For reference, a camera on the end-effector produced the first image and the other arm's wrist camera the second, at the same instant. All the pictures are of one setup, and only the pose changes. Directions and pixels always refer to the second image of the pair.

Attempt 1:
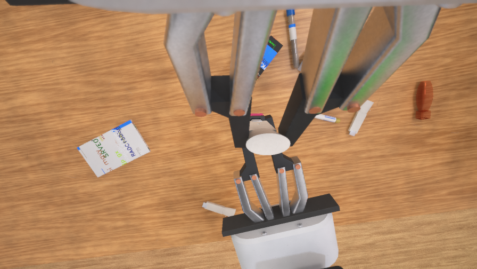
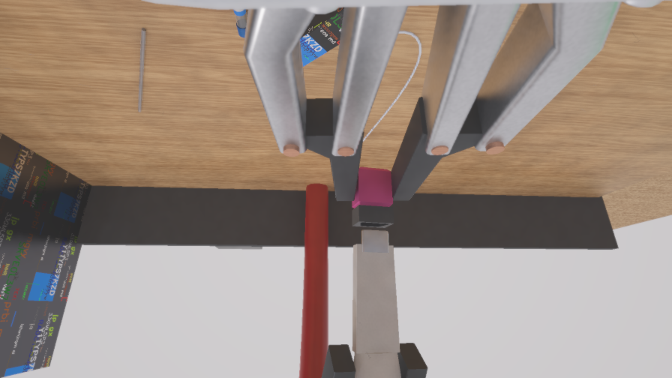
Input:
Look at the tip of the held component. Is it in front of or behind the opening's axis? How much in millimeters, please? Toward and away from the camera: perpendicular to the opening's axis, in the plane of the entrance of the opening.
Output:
0 mm

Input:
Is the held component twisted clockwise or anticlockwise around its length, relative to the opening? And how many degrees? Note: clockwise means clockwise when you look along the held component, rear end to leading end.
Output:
0°

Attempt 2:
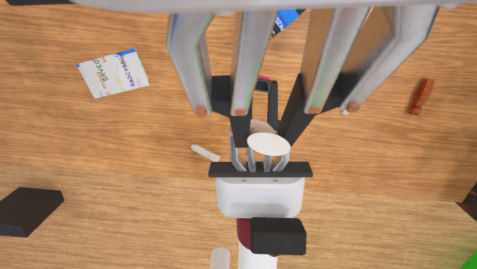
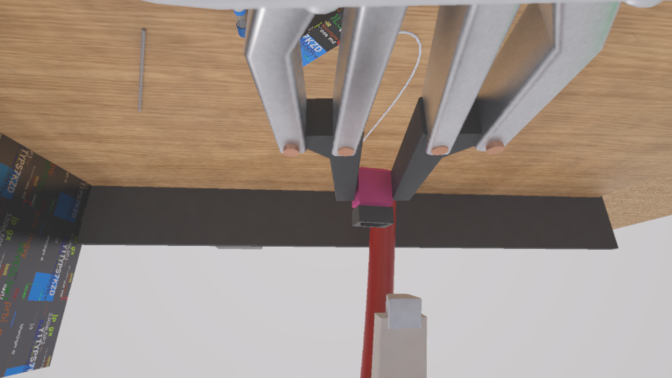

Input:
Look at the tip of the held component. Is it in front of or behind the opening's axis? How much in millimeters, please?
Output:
In front, 23 mm

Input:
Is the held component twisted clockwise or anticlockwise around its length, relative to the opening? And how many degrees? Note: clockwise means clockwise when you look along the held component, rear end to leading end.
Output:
Clockwise, 2°

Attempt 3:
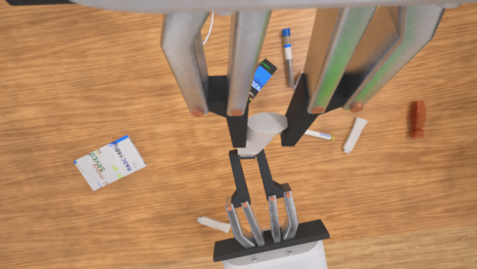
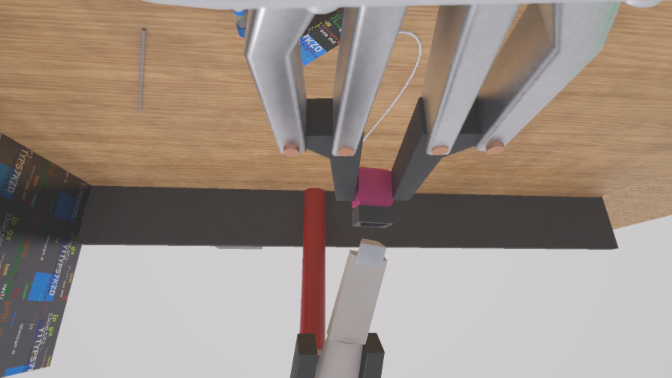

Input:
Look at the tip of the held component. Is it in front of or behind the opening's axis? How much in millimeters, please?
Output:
Behind, 2 mm

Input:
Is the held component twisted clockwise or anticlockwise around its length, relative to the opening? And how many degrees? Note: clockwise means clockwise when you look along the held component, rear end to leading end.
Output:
Anticlockwise, 1°

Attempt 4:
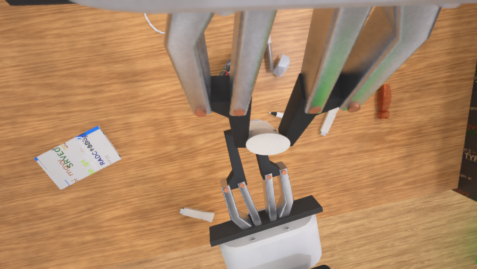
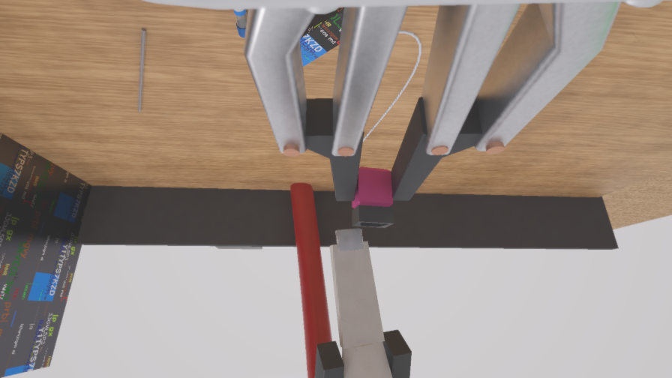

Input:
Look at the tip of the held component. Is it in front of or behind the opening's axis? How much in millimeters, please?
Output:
Behind, 3 mm

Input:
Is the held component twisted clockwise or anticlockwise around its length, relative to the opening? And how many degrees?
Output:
0°
